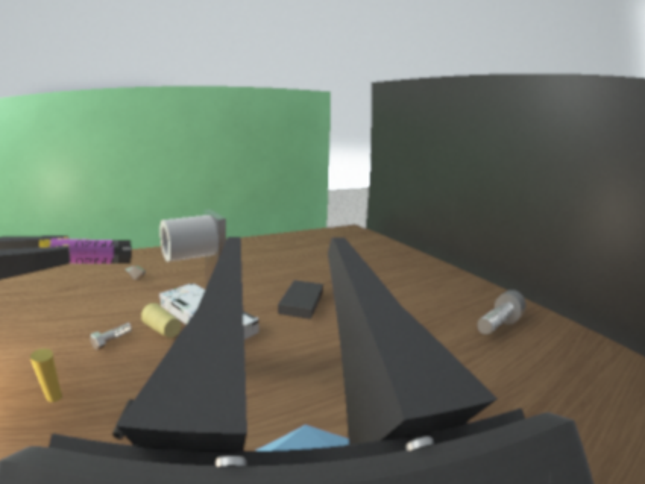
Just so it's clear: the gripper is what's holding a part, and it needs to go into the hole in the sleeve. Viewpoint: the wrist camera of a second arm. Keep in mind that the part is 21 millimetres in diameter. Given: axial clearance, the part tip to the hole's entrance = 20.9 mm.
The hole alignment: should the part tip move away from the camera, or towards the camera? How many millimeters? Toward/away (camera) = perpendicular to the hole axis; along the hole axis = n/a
Can't tell exactly from this view: probably between 64.0 mm towards and 41.0 mm towards. I'd look again from closer, or from another side.
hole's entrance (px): x=165, y=240
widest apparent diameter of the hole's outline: 29 px
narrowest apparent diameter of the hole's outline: 6 px
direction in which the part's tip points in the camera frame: [0.94, 0.02, 0.35]
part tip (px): x=130, y=251
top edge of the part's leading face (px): x=130, y=239
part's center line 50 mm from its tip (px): x=74, y=251
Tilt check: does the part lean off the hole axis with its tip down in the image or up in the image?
down
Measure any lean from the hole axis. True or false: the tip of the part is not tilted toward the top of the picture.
True
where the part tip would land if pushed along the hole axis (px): x=153, y=248
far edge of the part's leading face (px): x=129, y=251
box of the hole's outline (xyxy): [161, 226, 168, 255]
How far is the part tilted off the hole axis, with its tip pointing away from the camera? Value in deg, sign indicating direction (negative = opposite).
-1
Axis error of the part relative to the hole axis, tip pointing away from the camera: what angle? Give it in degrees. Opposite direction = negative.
-1
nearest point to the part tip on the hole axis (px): x=137, y=244
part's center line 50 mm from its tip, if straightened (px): x=74, y=259
